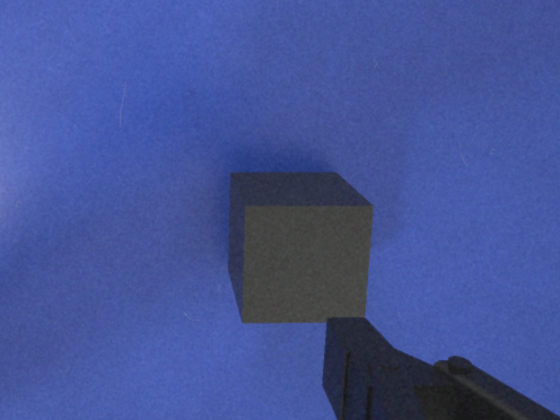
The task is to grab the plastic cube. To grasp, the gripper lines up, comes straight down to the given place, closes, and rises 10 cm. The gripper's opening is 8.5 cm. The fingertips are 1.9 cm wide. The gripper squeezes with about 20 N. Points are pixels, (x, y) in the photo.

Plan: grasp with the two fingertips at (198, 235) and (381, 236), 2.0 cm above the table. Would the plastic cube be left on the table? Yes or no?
No
